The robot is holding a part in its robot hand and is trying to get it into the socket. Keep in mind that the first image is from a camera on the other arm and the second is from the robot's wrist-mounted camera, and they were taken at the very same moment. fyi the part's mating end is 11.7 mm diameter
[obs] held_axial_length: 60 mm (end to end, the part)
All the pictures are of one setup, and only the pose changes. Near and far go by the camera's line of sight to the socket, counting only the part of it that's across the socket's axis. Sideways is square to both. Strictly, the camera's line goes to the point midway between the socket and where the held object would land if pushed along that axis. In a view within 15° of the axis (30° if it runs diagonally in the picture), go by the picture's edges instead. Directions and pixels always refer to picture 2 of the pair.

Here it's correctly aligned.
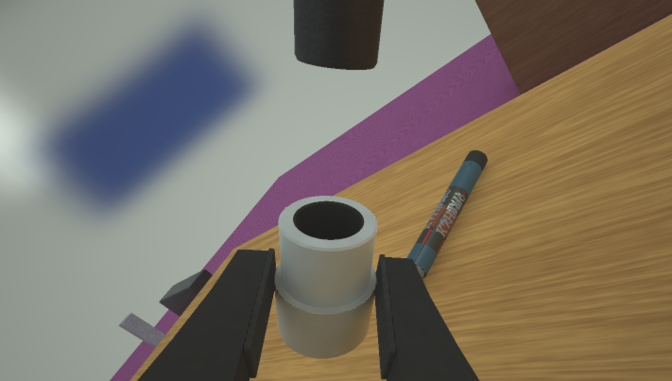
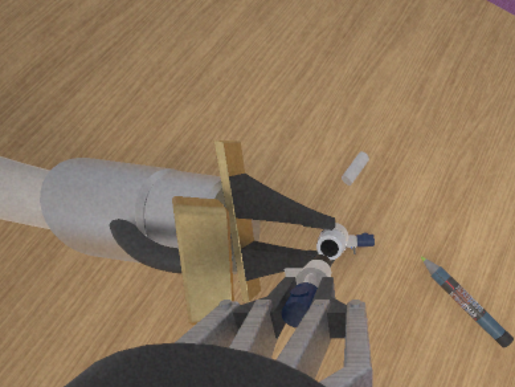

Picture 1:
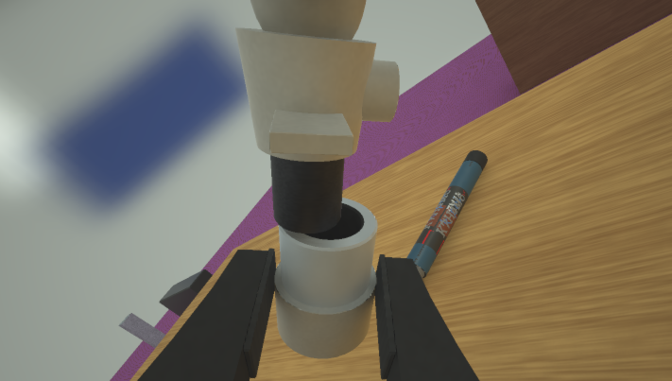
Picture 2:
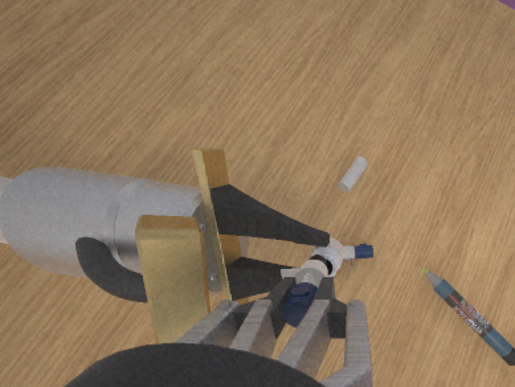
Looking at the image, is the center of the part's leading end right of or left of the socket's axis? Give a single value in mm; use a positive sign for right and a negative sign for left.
-4
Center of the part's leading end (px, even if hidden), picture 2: [317, 262]
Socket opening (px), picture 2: [322, 267]
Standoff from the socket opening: 2 mm

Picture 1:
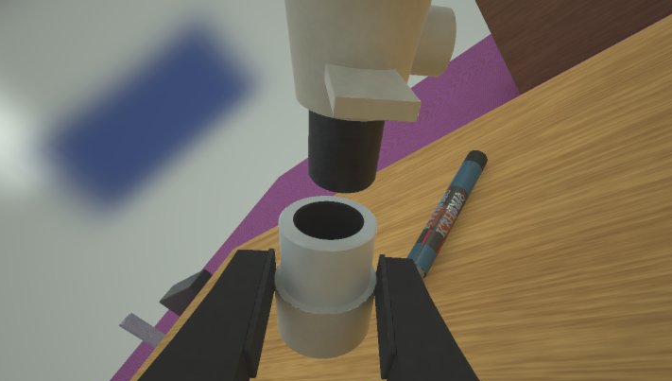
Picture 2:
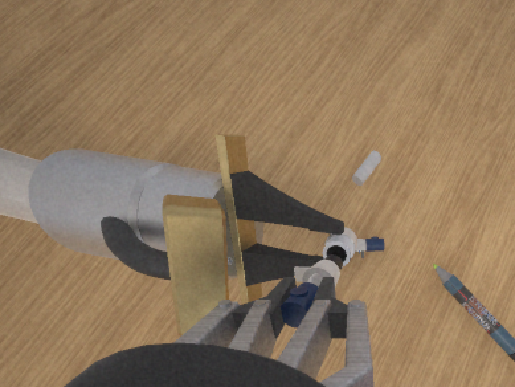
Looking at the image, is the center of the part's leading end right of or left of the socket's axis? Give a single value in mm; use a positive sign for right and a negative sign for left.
1
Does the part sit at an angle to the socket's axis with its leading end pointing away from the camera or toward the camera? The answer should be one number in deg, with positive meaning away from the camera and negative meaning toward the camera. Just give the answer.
-3
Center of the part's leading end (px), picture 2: [334, 263]
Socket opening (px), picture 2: [336, 254]
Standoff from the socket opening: 9 mm

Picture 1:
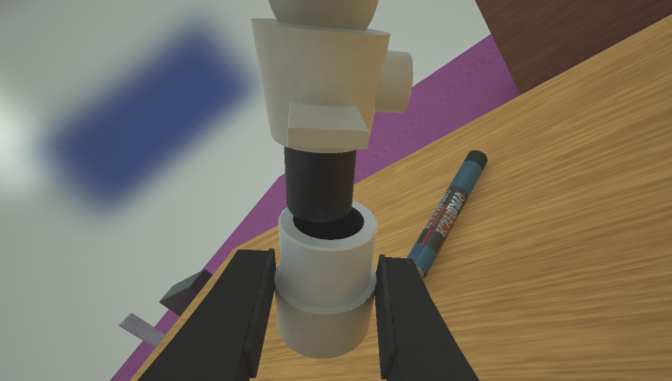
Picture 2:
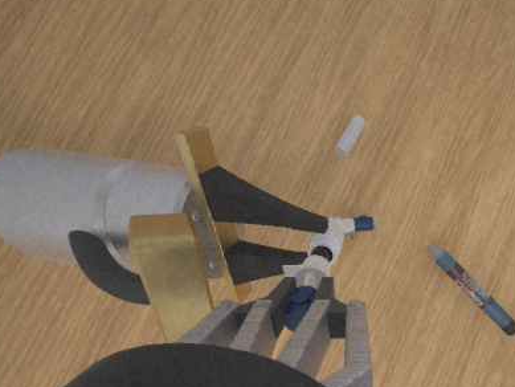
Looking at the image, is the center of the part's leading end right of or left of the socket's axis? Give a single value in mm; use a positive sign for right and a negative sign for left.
-1
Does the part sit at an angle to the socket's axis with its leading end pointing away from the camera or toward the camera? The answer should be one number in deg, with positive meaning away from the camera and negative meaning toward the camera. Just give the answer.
1
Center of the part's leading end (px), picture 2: [320, 255]
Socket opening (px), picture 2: [322, 255]
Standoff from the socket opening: 3 mm

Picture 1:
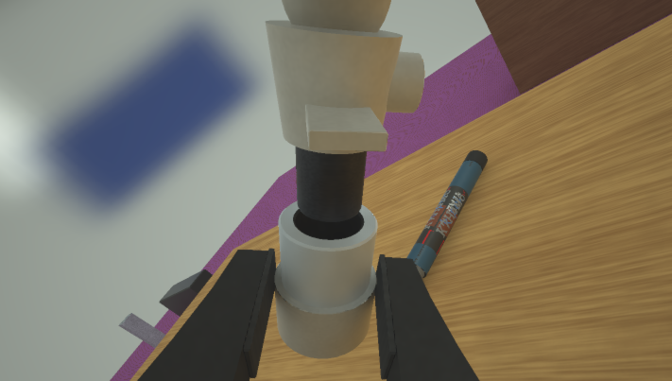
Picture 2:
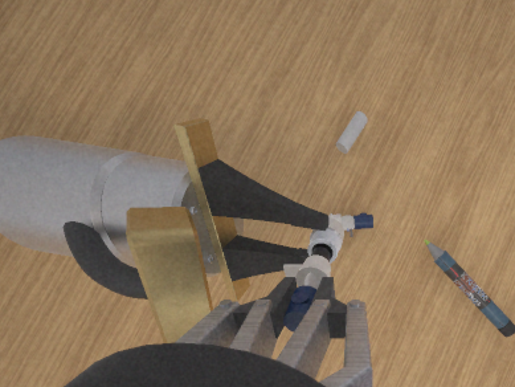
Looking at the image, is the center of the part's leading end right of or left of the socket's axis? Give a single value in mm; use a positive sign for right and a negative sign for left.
0
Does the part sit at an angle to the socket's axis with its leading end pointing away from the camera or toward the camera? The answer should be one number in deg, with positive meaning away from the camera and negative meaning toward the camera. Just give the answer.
1
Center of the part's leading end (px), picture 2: [321, 254]
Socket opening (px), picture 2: [322, 252]
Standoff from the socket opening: 3 mm
